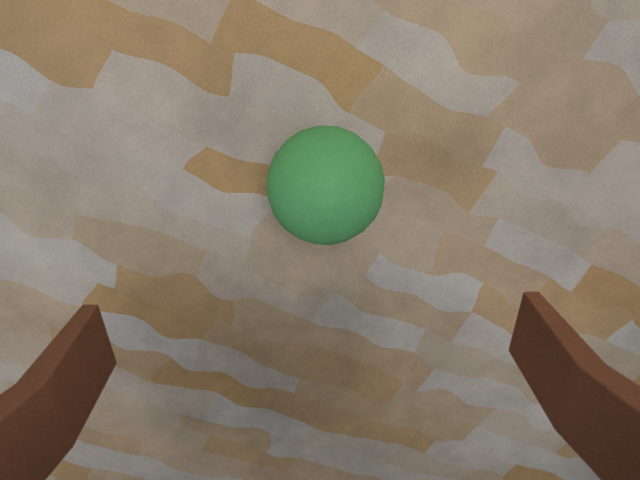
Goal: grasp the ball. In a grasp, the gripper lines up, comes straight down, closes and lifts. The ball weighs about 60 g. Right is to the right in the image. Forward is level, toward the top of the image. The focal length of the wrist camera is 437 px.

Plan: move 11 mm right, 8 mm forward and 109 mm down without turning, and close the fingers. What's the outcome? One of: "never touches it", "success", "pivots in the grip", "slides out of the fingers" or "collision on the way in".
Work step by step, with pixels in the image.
Open fingertips: [219, 164] and [443, 159]
Their height above the table: 32 mm
Way in: clear.
The fingers overlap it by 26 mm from their tips.
Width at the pads: 56 mm
Once gripped, the pads press on it about 15° from head-on.
Weight: about 60 g
Center of mass: [325, 186], 14 mm horizontally from the middle of where it's gripped
The pads can hold that.
Answer: success
